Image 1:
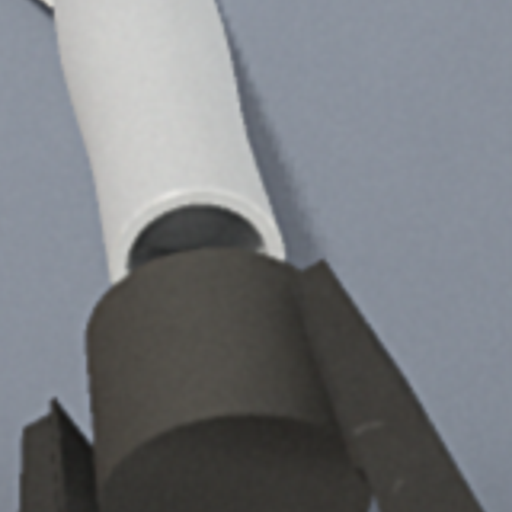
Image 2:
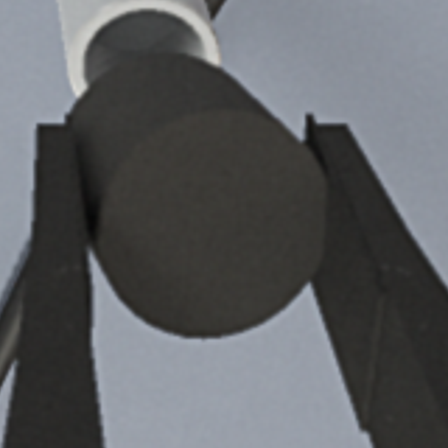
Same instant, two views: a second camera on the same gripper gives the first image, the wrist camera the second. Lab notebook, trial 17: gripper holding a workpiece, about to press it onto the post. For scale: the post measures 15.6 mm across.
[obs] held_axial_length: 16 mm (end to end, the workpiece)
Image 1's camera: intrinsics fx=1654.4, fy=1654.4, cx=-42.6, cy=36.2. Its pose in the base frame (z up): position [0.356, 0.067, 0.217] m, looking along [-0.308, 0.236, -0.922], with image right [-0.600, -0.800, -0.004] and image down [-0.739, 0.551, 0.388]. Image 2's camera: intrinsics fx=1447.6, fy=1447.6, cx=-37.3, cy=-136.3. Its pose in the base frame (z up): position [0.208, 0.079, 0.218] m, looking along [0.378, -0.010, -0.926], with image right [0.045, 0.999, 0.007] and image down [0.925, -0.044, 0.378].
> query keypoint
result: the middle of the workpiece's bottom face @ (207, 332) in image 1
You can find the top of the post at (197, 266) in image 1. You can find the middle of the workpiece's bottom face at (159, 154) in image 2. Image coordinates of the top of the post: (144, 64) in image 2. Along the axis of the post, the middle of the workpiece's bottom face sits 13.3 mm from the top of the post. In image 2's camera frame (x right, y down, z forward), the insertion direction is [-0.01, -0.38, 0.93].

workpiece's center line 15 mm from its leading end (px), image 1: (232, 486)
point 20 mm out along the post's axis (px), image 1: (230, 399)
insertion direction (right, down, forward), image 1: [0.00, -0.39, 0.92]
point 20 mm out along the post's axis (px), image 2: (172, 178)
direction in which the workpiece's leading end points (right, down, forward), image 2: [-0.15, -0.16, 0.98]
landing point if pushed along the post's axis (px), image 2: (142, 80)
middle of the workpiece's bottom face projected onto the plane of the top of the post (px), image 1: (187, 249)

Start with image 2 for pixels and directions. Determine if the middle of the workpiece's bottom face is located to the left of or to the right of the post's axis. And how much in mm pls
left, 1 mm

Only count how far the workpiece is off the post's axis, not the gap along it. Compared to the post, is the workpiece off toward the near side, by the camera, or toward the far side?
Toward the far side, 2 mm.

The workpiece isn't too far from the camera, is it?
Yes, it is.

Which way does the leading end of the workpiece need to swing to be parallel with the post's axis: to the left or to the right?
right

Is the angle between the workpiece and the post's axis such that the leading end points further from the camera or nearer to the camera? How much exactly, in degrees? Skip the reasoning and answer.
further, 10.3 degrees
